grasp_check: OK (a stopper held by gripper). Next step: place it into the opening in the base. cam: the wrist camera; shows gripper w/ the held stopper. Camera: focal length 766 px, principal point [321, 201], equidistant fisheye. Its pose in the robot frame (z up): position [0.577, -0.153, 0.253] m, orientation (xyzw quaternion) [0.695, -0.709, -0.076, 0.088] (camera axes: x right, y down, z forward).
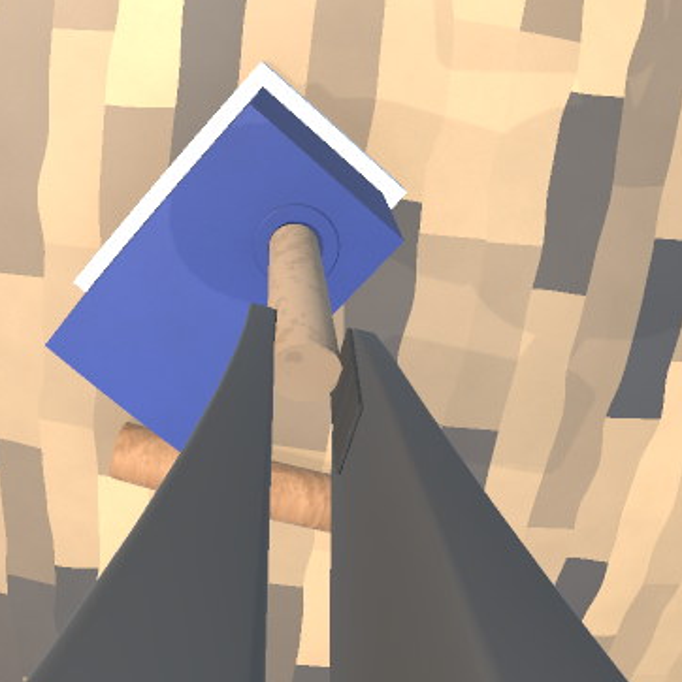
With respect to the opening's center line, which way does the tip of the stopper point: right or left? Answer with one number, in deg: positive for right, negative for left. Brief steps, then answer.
Tip at [293, 245]
30 mm back along its center line: [300, 322]
If it were straight, that would be at [291, 292]
The difference has a component of 10.8 px right
At about 5.38 px/mm, that's 10.8 / 5.38 = 2.0 mm
Its tail end leans asin(2.0 / 30) = 4° that way, so its tip points left
Answer: -4

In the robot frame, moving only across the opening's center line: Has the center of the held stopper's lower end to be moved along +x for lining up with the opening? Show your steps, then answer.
Move right ≈ 0.5 mm, along [-0.08, -1.00, 0.00]
Move to the far side ≈ 1.3 mm, along [-1.00, 0.08, 0.00]
x: 0.5 × -0.08 + 1.3 × -1.0 = -1.3 mm
Answer: No

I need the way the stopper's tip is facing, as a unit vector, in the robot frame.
[0.21, 0.05, -0.98]

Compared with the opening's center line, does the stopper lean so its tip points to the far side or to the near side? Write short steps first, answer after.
If it were straight, the stopper would be seen about 17° from end-on
It's seen about 29° from end-on
Its tail end leans 29 - 17 = 12° to the far side, so its tip points to the near side
Answer: Near side

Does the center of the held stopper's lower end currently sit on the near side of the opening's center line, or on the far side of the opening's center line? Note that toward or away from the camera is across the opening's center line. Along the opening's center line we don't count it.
Near side

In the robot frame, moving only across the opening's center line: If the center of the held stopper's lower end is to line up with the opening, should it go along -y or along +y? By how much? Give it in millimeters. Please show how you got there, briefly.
Move right ≈ 0.5 mm, along [-0.08, -1.00, 0.00]
Move to the far side ≈ 1.3 mm, along [-1.00, 0.08, 0.00]
y: 0.5 × -1.0 + 1.3 × 0.08 = -0.4 mm
Answer: -y, 0.4 mm

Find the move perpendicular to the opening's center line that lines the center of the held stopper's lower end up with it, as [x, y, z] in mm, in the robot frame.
[-1.3, -0.4, 0.0]
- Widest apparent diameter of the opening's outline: 55 px
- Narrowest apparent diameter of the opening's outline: 52 px
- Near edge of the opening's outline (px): [297, 221]
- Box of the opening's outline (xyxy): [268, 221, 323, 273]
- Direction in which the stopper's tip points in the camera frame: [-0.07, -0.43, 0.90]
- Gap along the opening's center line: 2.7 mm
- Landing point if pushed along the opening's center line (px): [294, 242]
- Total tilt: 13°
